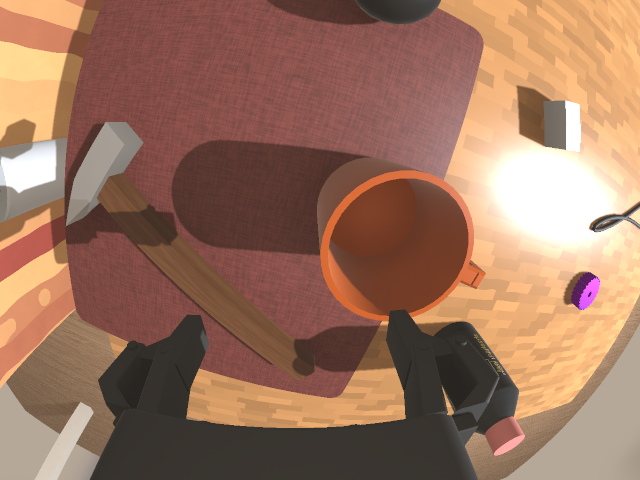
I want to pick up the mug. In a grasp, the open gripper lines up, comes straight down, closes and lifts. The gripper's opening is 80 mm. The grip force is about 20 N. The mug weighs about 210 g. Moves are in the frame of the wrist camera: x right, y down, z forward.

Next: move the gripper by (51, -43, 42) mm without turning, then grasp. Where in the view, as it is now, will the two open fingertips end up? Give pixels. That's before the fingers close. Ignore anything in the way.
(320, 234) and (452, 230)

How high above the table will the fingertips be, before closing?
55 mm

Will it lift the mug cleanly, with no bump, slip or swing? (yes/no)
no

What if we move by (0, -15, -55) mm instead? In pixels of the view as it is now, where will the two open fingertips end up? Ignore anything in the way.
(123, 334) and (444, 332)

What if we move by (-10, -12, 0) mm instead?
(183, 302) and (366, 300)

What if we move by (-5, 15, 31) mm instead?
(221, 337) and (365, 335)

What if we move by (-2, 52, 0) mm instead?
(214, 423) and (375, 423)

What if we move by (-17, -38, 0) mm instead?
(168, 245) and (350, 239)

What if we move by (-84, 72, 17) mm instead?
(119, 406) and (225, 427)

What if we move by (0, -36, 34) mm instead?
(226, 247) and (374, 242)
